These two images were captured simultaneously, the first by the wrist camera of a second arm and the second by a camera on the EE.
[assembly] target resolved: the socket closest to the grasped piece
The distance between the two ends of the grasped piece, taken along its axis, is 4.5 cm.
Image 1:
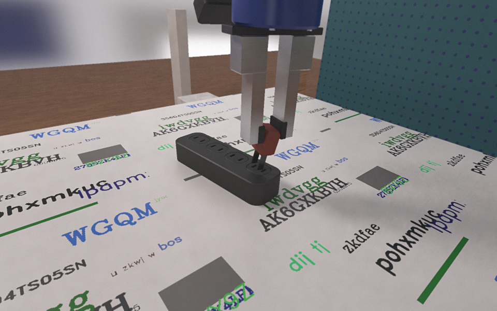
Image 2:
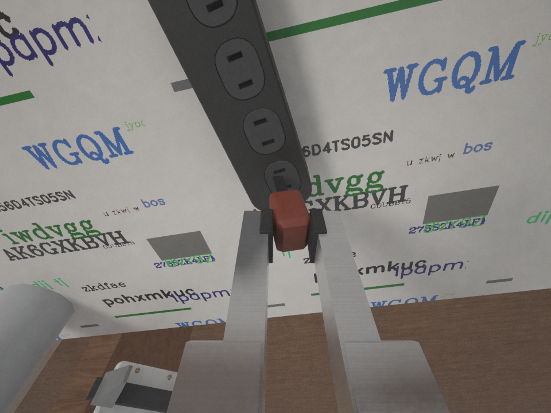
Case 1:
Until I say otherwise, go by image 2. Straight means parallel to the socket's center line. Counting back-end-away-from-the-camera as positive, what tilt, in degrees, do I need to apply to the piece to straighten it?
-5.9 degrees
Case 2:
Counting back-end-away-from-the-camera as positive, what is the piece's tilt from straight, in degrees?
5.9 degrees
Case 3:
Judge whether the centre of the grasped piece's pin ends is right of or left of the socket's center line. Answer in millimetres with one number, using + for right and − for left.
-3.5
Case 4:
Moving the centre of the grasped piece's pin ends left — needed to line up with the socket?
no
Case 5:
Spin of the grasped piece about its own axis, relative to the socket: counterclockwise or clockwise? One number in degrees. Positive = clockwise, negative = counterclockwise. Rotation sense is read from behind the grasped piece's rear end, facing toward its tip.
19.5
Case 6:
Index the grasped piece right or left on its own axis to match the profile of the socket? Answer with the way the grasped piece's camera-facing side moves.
left
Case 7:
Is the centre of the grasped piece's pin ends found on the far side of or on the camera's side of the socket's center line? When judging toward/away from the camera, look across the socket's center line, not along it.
far side
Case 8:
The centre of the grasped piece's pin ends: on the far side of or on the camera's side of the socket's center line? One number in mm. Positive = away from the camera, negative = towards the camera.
1.2
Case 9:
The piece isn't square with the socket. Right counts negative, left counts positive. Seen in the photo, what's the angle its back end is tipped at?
-10.4°
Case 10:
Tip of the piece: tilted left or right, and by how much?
Left by 10.4°
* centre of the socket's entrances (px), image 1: [258, 168]
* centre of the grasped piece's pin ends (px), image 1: [256, 166]
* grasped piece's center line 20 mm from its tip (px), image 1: [261, 149]
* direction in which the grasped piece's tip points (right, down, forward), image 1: [-0.25, 0.85, 0.46]
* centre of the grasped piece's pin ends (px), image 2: [277, 184]
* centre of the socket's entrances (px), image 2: [282, 179]
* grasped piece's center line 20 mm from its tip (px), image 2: [284, 206]
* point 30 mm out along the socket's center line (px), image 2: [284, 208]
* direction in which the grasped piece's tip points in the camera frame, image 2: [-0.18, -0.67, 0.72]
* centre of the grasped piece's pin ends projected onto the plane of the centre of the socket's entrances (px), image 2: [277, 181]
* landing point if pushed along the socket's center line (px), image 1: [256, 169]
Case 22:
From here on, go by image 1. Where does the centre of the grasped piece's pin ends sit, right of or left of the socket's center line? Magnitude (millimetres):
2.3 mm left
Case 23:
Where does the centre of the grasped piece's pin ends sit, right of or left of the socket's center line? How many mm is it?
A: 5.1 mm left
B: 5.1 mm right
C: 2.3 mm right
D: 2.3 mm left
D
